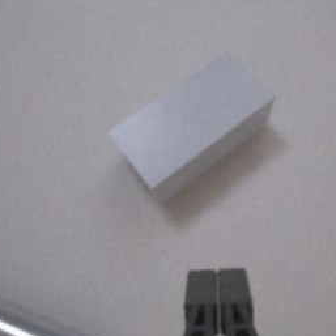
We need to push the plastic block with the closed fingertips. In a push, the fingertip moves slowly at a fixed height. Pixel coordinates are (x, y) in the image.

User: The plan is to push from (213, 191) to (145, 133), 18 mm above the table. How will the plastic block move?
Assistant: It slides, and turns clockwise by about 45° (seen from above).
